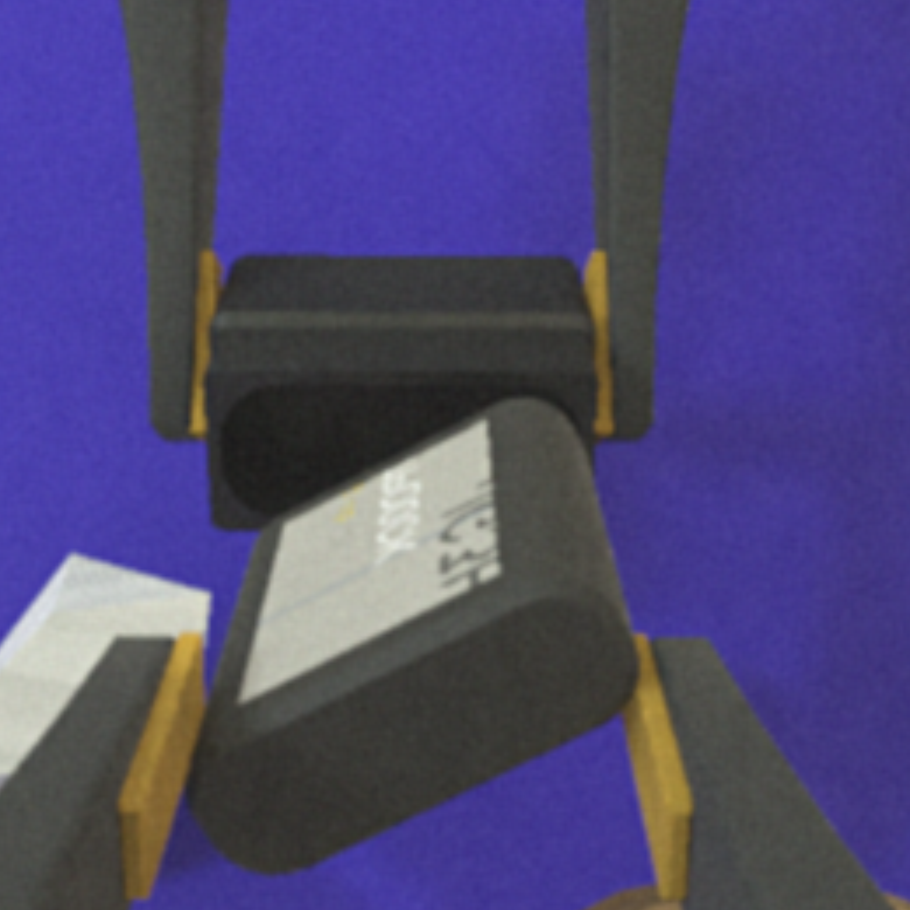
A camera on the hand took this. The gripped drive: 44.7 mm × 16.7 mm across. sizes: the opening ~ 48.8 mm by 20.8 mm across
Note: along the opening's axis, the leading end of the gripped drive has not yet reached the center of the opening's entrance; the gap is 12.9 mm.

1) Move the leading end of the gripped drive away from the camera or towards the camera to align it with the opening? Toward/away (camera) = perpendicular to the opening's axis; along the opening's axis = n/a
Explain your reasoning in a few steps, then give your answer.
Leading end at (418, 511), opening at (401, 453)
Gap along the axis ≈ 12.9 mm
Pushed straight in, it lands at (419, 459)
Its miss has a component of 6.3 px away from the camera
Scale that way ≈ 6.49 px/mm
Offset = 6.3 / 6.49 = 1.0 mm
Answer: Towards
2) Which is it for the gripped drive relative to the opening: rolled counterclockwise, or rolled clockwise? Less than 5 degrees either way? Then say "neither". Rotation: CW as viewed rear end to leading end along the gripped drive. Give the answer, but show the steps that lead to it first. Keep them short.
Across its leading end, its midline runs from (275, 584) to (565, 436)
Matched to the opening, that would run from (252, 510) to (583, 512)
So it's rolled about 29° counterclockwise
Answer: Counterclockwise
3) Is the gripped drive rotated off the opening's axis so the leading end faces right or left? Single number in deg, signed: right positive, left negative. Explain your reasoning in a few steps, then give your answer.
Leading end at (418, 511)
30 mm back along its center line: (413, 632)
If it were straight, that would be at (417, 663)
The difference has a component of 4.7 px left
At about 9.47 px/mm, that's 4.7 / 9.47 = 0.5 mm
Its rear end leans asin(0.5 / 30) = 1° that way, so its leading end points right
Answer: 1
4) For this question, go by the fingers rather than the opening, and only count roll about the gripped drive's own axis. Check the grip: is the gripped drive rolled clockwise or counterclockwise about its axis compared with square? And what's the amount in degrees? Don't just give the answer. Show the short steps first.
Across its leading end, its midline runs from (275, 584) to (565, 436)
Square in the fingers, that would run from (252, 510) to (583, 512)
So it's rolled about 29° counterclockwise
Answer: Counterclockwise, 29 degrees
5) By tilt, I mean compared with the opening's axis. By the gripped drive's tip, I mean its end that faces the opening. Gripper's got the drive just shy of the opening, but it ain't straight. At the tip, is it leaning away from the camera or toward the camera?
Away
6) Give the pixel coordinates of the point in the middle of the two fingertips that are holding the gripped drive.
(413, 671)
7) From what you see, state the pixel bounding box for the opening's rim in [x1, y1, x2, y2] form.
[219, 383, 581, 519]
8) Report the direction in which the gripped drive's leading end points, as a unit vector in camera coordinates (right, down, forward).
[-0.01, -0.25, 0.97]
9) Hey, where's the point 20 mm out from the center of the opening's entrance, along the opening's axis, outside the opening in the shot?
(399, 535)
